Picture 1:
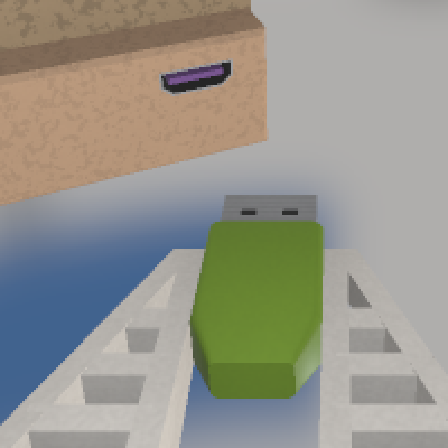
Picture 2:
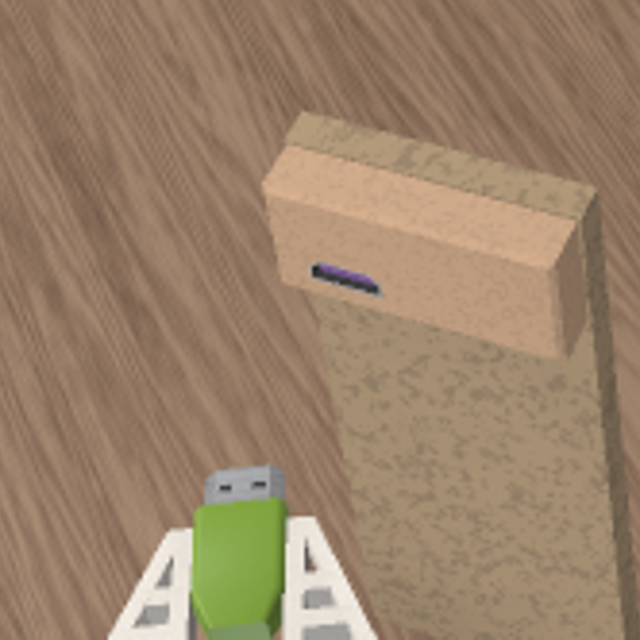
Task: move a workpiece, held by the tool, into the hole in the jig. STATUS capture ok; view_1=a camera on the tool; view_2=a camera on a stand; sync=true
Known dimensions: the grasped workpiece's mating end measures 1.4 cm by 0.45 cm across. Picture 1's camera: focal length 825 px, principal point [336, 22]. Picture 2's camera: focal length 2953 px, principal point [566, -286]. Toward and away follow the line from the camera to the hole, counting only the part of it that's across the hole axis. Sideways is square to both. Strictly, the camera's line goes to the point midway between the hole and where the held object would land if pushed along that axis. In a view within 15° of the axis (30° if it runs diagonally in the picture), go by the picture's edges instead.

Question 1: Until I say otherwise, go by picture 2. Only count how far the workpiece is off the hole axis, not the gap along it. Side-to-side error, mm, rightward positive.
2.7 mm
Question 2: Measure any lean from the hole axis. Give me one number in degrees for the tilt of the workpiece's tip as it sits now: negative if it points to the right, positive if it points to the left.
+23°
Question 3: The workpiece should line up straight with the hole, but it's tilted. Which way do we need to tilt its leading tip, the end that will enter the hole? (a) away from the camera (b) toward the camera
b
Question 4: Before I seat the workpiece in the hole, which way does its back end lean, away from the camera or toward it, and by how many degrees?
Toward the camera, by 11 degrees.
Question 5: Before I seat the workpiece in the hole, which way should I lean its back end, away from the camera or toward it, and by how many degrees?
Away from the camera, by 11 degrees.
